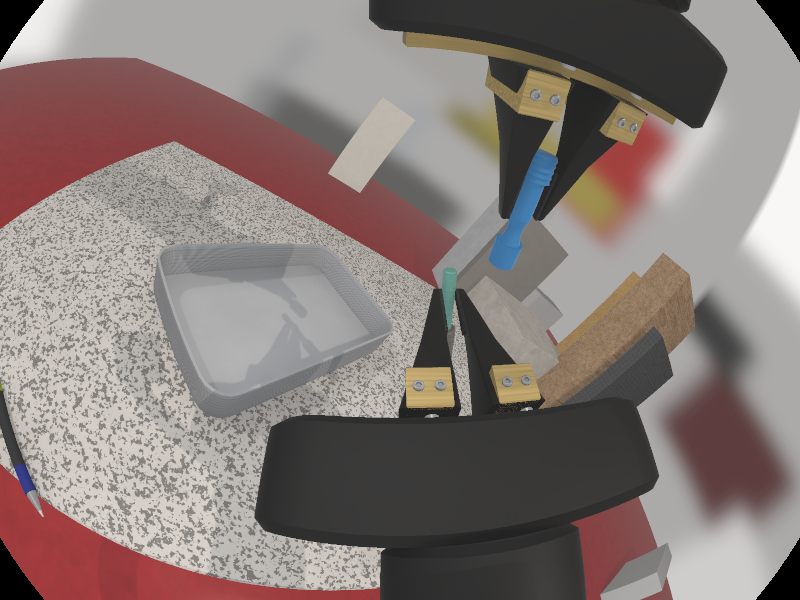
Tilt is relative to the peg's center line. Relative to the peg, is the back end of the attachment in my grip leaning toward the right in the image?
Yes
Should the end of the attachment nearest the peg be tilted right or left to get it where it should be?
right
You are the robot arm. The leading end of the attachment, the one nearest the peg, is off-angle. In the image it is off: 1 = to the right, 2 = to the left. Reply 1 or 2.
2
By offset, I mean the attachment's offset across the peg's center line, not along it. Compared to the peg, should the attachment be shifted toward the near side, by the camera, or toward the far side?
Toward the near side, 14.3 mm.
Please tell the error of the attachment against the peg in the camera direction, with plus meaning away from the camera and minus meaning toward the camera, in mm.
+14.3 mm
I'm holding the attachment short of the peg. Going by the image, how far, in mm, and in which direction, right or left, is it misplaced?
28.0 mm, right
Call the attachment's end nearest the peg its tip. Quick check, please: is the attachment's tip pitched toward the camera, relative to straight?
No
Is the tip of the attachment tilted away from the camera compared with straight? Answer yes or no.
yes
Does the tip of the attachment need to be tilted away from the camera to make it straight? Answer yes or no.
no
